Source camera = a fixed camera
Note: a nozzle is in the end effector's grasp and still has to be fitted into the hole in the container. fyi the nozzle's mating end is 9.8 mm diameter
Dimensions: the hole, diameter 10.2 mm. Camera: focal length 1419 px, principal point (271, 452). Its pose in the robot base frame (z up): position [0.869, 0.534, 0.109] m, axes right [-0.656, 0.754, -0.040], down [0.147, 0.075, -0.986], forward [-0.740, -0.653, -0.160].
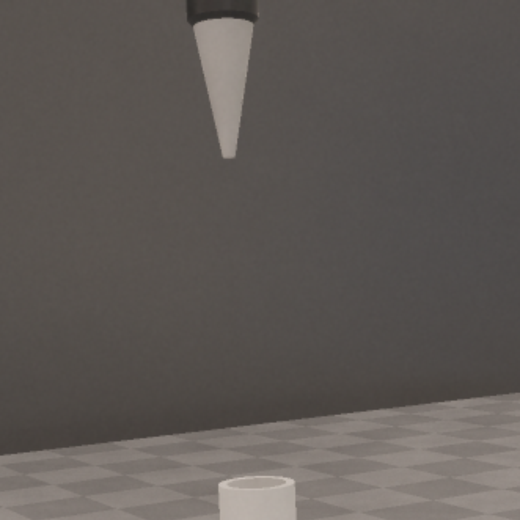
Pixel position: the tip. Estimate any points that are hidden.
(228, 157)

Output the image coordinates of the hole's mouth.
(256, 483)

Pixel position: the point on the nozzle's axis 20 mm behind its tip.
(223, 32)

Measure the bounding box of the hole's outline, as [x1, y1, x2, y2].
[227, 477, 286, 488]

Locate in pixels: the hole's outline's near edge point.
(256, 488)

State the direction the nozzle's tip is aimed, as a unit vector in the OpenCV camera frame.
[0.04, 1.00, 0.05]

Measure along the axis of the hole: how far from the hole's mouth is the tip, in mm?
54.6 mm

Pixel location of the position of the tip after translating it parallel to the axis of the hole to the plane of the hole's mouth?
(243, 488)

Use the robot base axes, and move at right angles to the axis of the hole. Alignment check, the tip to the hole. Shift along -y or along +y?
-y

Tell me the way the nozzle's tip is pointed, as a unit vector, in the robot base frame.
[0.08, 0.07, -0.99]

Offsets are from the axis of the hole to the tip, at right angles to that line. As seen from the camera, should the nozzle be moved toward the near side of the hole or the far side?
far

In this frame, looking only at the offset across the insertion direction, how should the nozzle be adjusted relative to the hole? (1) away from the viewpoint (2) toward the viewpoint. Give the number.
1

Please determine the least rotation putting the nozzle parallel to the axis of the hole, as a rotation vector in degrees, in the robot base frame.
[-4, 5, 0]

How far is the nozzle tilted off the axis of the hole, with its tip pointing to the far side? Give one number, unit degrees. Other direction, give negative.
-6

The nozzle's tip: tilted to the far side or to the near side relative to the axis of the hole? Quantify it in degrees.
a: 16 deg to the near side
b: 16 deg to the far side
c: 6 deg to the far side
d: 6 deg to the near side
d
